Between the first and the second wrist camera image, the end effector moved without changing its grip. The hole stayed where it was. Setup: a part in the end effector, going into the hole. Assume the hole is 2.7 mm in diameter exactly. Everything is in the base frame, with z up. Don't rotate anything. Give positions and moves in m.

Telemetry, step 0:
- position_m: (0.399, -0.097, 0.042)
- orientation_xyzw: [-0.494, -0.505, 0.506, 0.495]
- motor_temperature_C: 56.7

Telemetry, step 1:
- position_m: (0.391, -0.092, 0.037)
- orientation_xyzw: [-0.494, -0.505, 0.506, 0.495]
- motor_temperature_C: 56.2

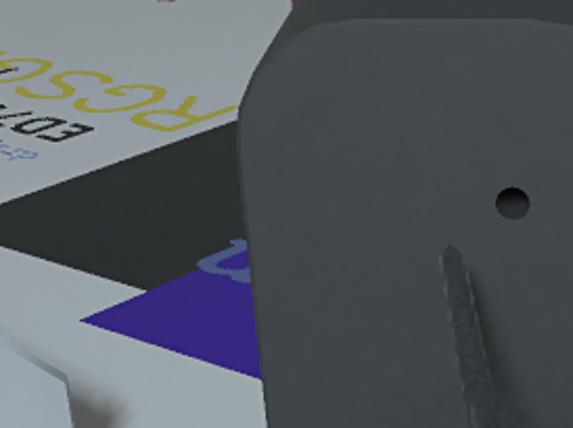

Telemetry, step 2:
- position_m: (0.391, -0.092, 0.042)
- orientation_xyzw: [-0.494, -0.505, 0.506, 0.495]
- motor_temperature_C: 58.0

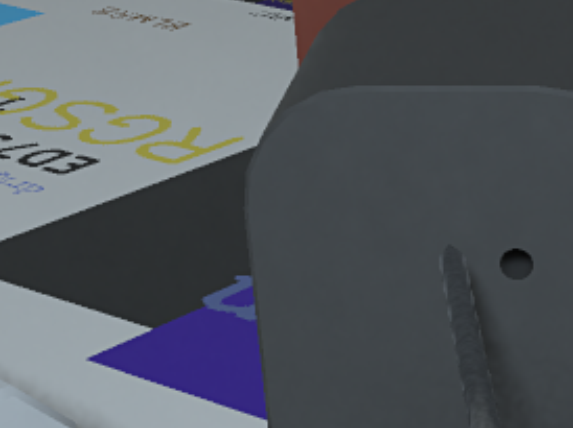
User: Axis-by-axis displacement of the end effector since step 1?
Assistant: (0.000, 0.000, 0.005)
